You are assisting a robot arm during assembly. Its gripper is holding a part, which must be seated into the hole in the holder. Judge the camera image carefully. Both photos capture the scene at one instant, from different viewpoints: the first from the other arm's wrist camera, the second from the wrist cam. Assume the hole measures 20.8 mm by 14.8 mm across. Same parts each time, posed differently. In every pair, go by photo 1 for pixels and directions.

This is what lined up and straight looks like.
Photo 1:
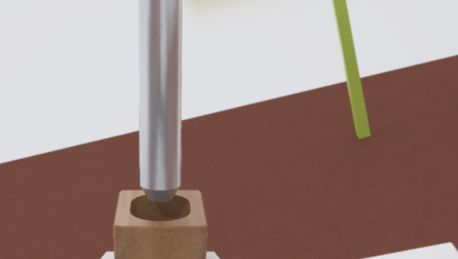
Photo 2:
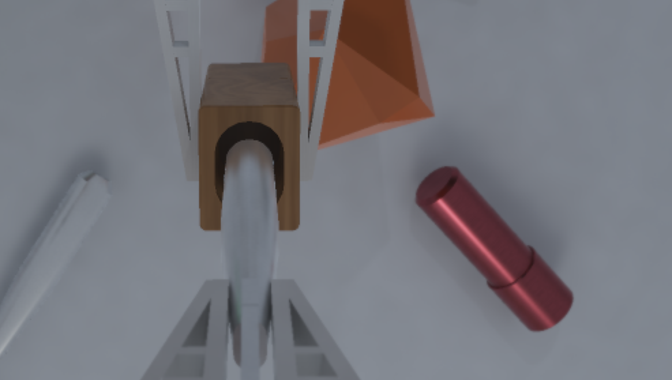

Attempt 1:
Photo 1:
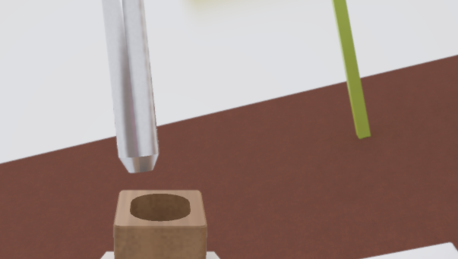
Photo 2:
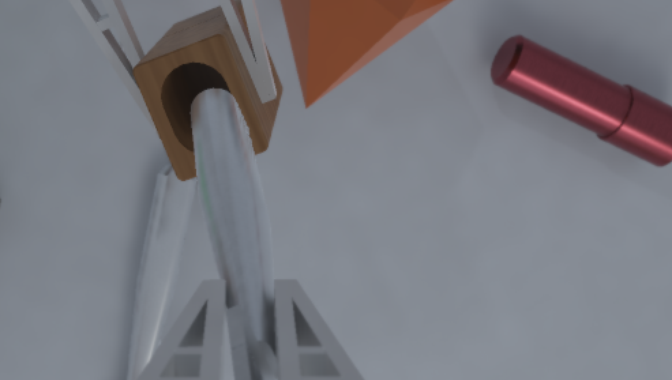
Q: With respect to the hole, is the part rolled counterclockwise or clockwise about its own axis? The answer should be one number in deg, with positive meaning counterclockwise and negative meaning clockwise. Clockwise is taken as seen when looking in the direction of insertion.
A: 1
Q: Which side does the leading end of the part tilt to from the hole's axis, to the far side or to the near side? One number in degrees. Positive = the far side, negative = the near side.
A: -10
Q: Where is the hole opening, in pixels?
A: (160, 206)
